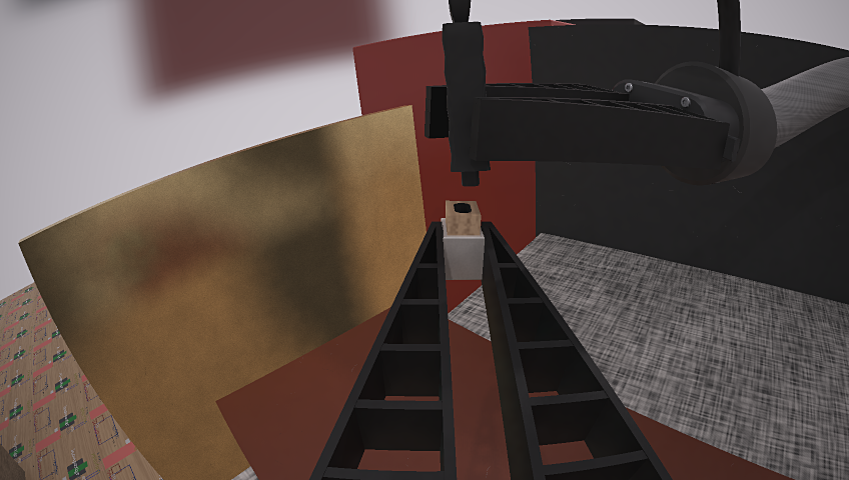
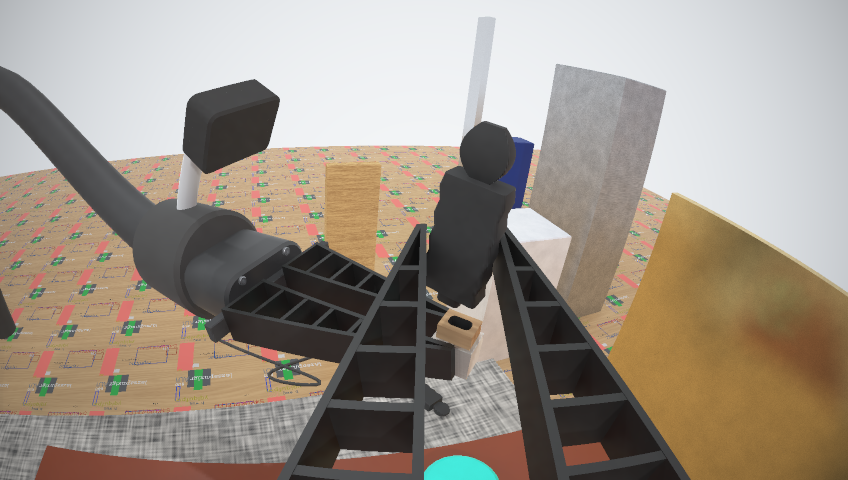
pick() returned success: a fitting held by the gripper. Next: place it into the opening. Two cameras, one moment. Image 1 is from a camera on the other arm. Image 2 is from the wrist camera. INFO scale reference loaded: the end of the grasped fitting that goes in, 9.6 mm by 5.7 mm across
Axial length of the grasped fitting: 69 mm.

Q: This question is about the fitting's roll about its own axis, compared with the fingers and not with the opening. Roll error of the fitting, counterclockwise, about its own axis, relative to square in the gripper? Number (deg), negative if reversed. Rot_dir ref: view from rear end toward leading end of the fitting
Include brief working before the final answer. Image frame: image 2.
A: Across its leading end, its midline runs from [438, 295] to [459, 306]
Square in the fingers, that would run from [437, 299] to [460, 302]
So it's rolled about 31° clockwise
Final answer: -31
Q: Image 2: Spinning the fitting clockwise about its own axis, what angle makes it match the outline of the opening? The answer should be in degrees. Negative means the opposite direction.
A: -4
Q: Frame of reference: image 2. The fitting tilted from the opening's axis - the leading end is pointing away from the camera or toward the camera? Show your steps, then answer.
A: If it were straight, the fitting would be seen about 50° from end-on
It's seen about 52° from end-on
Its rear end leans 52 - 50 = 2° away from the camera, so its leading end points toward the camera
Final answer: Toward
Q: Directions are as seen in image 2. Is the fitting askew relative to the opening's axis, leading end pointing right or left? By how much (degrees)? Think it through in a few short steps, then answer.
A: Leading end at [449, 300]
50 mm back along its center line: [480, 181]
If it were straight, that would be at [464, 180]
The difference has a component of 15.9 px right
At about 3.11 px/mm, that's 15.9 / 3.11 = 5.1 mm
Its rear end leans asin(5.1 / 50) = 6° that way, so its leading end points left
Final answer: 6° left
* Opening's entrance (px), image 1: [462, 207]
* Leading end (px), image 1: [470, 183]
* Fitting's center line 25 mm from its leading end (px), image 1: [466, 107]
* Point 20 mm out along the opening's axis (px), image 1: [464, 151]
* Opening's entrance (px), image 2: [460, 322]
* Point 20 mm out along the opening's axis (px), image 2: [466, 283]
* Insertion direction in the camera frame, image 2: [-0.07, 0.85, 0.52]
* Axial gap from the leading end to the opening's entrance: 10.5 mm
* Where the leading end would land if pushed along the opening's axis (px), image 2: [446, 320]
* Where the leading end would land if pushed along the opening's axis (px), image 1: [469, 213]
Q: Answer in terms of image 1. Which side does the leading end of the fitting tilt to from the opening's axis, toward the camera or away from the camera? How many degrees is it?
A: 4° toward
